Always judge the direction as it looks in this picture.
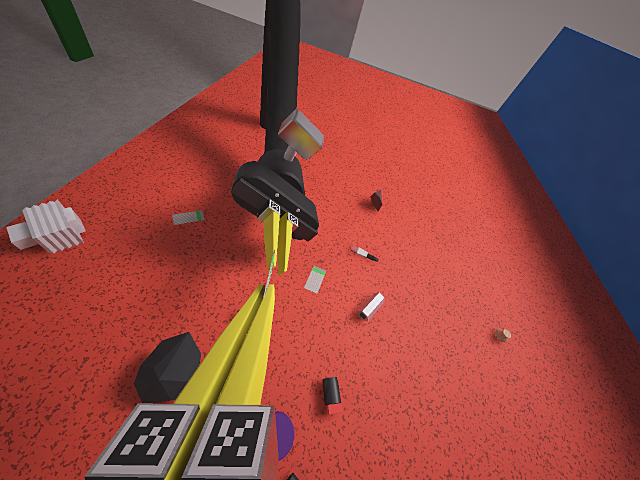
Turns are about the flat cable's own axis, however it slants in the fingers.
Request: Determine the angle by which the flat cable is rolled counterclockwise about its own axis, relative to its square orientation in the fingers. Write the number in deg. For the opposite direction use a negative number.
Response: -13
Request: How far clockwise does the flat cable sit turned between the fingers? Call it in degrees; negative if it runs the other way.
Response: 13
